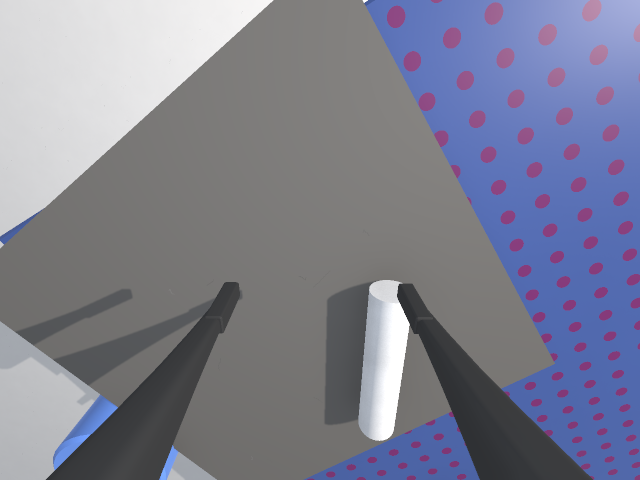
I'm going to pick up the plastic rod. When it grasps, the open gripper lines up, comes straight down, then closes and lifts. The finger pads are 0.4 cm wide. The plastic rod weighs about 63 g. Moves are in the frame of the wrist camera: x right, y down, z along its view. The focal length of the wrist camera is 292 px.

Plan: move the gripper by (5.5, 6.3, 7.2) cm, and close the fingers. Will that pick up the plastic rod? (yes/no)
no

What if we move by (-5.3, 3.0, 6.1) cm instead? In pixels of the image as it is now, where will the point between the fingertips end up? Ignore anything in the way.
(233, 321)

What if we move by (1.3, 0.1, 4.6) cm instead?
(342, 277)
